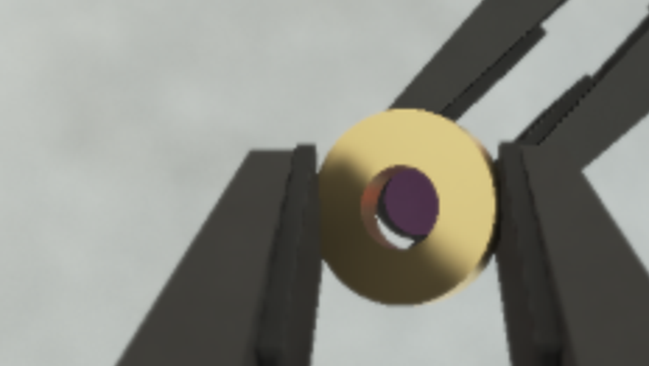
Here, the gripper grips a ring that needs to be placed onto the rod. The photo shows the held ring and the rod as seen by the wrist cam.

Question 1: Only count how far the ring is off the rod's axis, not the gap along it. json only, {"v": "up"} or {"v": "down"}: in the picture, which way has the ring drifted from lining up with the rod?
{"v": "down"}
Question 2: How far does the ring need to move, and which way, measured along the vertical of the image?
1.0 mm toward the top
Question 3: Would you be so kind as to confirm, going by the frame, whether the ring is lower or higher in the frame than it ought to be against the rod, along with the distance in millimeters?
Lower, 1.0 mm
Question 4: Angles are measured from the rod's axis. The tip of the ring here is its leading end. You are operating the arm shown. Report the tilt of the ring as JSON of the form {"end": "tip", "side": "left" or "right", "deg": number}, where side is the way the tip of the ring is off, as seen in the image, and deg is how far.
{"end": "tip", "side": "right", "deg": 22.1}
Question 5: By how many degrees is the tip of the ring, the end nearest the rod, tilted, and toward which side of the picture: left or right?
22.1° to the right
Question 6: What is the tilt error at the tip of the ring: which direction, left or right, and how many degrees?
Right, 22.1°
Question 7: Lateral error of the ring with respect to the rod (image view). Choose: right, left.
Left
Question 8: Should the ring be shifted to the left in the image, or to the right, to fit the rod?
It should be shifted to the right.
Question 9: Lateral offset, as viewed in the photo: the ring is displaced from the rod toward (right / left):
Left
